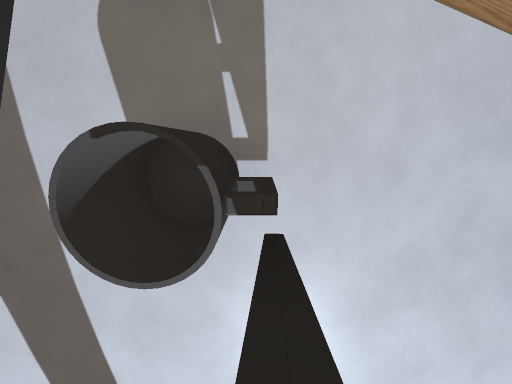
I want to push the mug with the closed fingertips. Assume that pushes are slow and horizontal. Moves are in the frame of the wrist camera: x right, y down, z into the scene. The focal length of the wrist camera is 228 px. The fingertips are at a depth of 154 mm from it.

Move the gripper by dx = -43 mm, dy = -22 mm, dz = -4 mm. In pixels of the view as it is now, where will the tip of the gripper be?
(208, 209)

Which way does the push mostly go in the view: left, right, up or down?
left

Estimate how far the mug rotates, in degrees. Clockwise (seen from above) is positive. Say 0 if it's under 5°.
0
